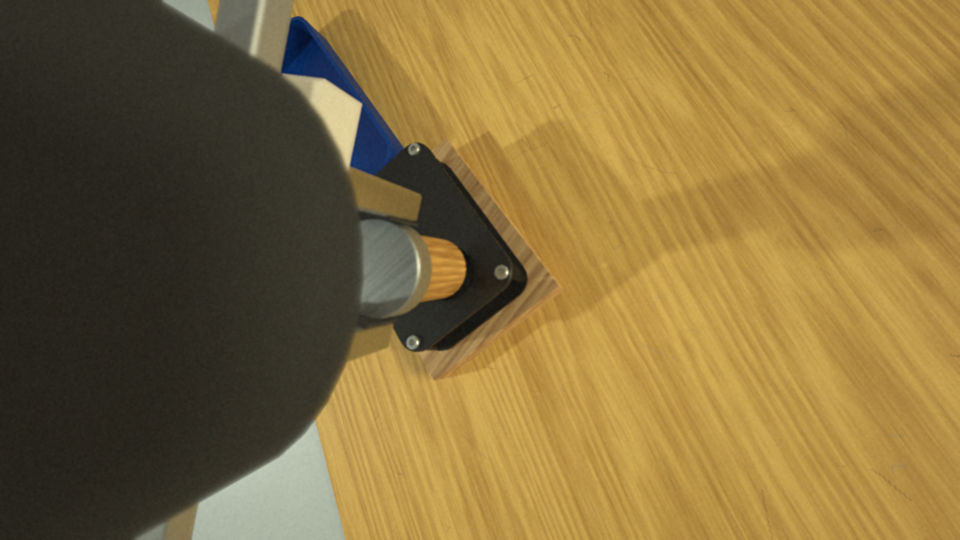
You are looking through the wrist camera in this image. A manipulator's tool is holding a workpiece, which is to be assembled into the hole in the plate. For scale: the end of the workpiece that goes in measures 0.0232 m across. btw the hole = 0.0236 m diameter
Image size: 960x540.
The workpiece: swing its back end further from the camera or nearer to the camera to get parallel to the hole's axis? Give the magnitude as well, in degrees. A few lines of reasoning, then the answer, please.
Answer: Tip at (440, 268)
30 mm back along its center line: (402, 268)
If it were straight, that would be at (397, 253)
The difference has a component of 8.9 px nearer to the camera
At about 2.57 px/mm, that's 8.9 / 2.57 = 3.5 mm
Its back end leans asin(3.5 / 30) = 7° that way, so its tip points further from the camera
Final answer: Further, 7 deg
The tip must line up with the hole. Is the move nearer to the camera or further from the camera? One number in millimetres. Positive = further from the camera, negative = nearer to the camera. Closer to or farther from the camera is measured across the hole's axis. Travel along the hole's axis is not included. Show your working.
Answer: Tip at (440, 268), hole at (445, 272)
Gap along the axis ≈ 8.8 mm
Pushed straight in, it lands at (449, 272)
Its miss has a component of 4.6 px nearer to the camera
Scale that way ≈ 2.12 px/mm
Offset = 4.6 / 2.12 = 2.2 mm
Final answer: 2.2
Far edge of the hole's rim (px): (422, 263)
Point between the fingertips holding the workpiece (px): (386, 267)
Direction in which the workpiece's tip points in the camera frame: [0.31, 0.00, 0.95]
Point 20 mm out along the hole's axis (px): (420, 263)
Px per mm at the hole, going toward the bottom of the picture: 2.4
